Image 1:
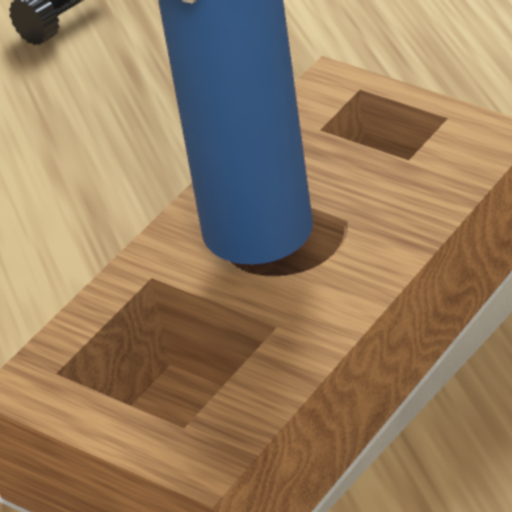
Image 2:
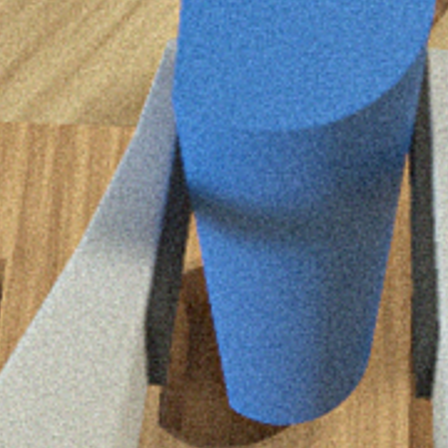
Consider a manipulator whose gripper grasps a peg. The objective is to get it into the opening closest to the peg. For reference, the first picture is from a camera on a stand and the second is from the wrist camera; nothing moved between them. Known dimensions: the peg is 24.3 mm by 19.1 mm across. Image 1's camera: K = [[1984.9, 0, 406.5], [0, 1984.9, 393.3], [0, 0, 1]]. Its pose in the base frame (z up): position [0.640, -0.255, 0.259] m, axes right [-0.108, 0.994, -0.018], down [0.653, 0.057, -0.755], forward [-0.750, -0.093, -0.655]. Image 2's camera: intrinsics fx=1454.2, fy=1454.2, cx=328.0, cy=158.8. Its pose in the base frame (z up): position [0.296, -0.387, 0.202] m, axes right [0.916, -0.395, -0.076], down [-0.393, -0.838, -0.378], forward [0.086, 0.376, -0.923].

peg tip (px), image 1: (257, 226)
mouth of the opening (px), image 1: (281, 231)
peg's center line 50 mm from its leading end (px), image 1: (226, 35)
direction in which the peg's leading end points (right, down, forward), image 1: [0.07, 0.70, 0.71]
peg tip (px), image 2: (284, 338)
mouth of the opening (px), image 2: (230, 350)
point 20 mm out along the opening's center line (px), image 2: (224, 311)
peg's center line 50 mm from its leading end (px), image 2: (281, 216)
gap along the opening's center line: 7 mm
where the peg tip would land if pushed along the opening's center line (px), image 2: (285, 352)
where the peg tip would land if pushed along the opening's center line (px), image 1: (261, 252)
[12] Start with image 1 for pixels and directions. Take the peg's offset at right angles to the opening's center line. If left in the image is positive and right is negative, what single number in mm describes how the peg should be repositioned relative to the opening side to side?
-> -5 mm
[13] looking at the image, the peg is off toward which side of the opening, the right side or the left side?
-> the left side
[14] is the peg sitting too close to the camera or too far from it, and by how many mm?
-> too close to the camera, 6 mm
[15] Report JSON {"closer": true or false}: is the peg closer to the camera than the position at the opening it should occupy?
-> {"closer": true}
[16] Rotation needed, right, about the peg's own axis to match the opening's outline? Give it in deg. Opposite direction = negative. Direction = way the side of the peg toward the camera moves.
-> 0
